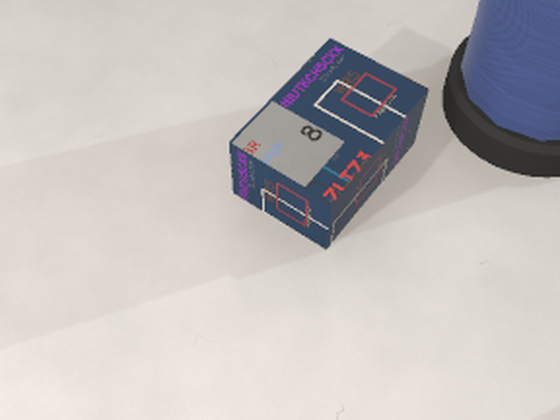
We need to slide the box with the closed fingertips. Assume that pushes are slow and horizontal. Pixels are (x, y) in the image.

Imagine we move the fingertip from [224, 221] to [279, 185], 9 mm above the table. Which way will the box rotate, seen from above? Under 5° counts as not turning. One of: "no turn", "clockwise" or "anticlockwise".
no turn
